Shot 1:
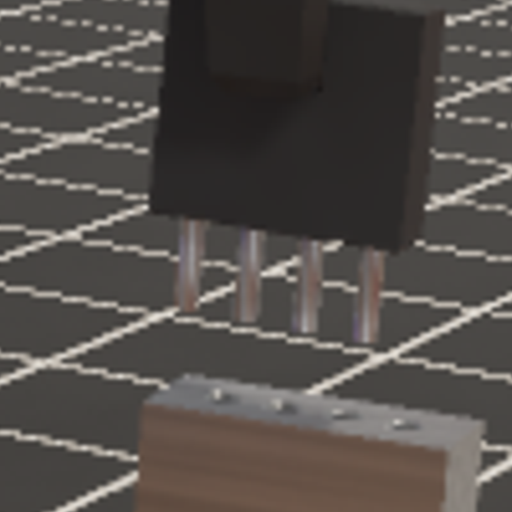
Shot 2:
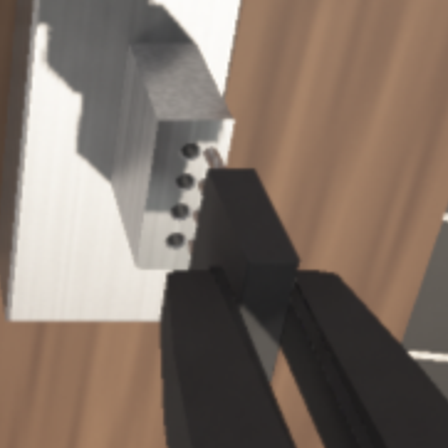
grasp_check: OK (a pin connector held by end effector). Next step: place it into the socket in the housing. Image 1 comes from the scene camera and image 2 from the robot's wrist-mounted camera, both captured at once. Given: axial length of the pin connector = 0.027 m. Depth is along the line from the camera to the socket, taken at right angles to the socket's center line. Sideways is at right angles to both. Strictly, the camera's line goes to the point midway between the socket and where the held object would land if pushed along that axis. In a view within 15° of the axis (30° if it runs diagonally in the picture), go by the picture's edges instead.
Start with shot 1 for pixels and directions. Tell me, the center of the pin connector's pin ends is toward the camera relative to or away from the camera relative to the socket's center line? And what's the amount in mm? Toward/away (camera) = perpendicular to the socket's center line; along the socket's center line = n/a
2 mm away
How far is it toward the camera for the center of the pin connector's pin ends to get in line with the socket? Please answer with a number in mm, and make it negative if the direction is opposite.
+2
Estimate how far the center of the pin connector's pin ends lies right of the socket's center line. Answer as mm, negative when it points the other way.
-4
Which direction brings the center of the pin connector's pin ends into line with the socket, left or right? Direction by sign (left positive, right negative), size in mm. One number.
-4
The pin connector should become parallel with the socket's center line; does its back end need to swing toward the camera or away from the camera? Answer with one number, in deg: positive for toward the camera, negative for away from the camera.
+1
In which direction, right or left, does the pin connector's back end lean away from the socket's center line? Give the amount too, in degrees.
2° right
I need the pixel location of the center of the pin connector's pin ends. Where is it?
[274, 324]
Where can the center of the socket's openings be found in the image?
[313, 411]
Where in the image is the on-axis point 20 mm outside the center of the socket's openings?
[332, 165]
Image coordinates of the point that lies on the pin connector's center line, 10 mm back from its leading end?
[286, 201]
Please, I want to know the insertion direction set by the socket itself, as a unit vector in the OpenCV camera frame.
[-0.08, 0.99, 0.07]
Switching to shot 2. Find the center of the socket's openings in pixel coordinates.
[183, 197]
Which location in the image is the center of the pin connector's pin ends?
[202, 199]
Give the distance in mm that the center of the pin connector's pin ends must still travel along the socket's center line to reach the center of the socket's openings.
6 mm
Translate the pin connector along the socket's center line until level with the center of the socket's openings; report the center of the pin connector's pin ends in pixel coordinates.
[191, 173]
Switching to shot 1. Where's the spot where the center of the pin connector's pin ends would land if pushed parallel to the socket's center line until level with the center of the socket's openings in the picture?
[268, 402]
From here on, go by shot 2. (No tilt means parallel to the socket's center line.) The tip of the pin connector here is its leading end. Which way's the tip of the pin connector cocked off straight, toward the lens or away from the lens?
Toward
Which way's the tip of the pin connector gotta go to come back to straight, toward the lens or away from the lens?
Away
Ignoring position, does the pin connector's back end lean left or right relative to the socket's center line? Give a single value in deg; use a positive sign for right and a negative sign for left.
+1
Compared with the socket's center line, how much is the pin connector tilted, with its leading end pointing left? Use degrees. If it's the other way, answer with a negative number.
+1
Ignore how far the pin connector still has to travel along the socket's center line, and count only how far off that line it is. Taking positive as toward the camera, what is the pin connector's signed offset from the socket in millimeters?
+3 mm
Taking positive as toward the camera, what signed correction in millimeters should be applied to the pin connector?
-3 mm
